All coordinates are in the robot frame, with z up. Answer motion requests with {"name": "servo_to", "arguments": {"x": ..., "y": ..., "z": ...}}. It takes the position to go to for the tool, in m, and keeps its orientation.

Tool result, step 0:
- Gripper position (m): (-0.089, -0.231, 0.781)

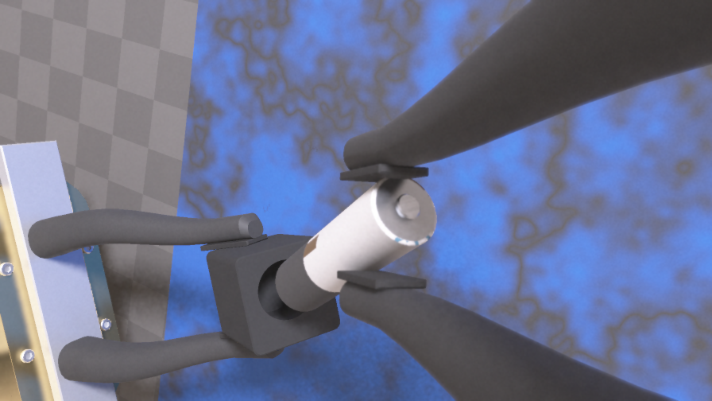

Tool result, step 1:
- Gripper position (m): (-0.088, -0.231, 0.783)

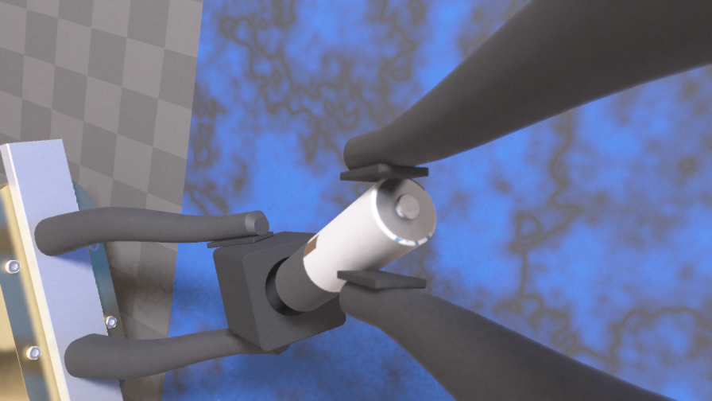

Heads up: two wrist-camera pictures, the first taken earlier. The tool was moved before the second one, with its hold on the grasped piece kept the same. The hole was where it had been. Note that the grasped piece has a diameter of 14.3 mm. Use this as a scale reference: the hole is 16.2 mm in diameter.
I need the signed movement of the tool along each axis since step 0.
(0.001, 0.000, 0.002)
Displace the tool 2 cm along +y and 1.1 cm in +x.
{"name": "servo_to", "arguments": {"x": -0.077, "y": -0.211, "z": 0.783}}
